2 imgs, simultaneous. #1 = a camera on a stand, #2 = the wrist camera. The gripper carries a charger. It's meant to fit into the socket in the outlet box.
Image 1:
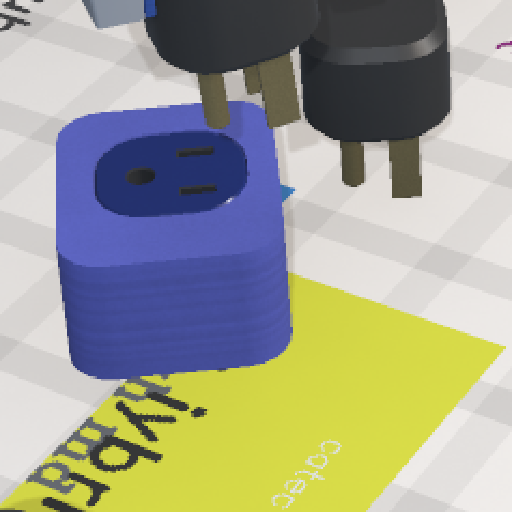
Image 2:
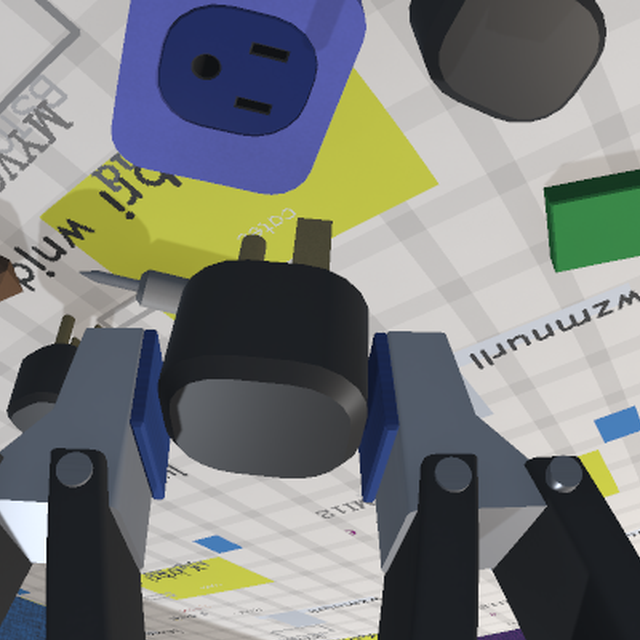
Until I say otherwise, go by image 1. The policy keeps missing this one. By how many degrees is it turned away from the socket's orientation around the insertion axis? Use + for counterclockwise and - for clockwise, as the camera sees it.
14.5°
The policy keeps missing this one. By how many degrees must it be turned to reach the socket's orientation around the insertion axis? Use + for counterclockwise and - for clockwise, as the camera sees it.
-14.5°
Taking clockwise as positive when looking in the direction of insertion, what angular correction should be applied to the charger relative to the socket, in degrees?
14.5°
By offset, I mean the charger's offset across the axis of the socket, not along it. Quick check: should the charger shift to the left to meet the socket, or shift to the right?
It should shift to the left.
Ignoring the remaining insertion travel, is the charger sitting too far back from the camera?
No.
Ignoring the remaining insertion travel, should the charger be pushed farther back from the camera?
Yes.
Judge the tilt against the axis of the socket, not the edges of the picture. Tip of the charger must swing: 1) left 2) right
1
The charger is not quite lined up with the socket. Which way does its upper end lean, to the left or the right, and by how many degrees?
To the left, 4.2°
